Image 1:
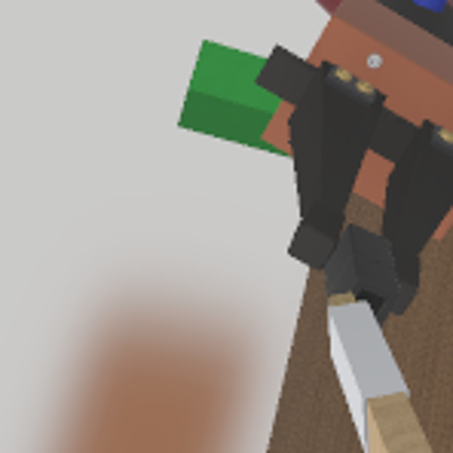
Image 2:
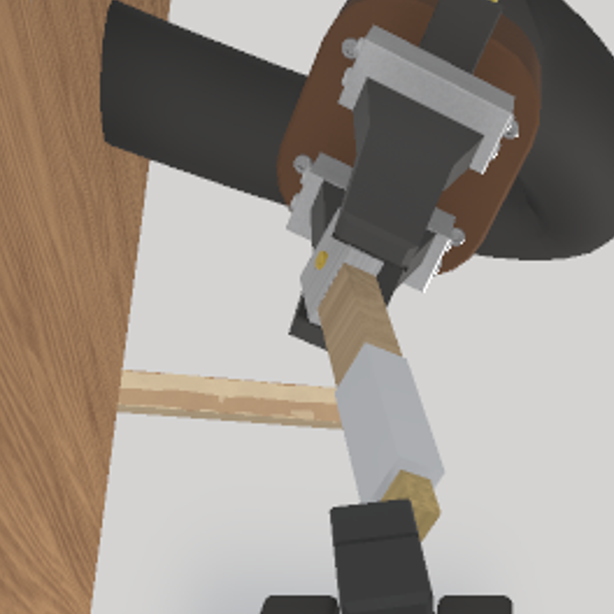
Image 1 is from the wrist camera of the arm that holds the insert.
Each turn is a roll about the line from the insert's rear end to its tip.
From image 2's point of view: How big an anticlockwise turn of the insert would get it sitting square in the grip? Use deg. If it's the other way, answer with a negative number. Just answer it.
+6
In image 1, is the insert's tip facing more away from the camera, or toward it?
away
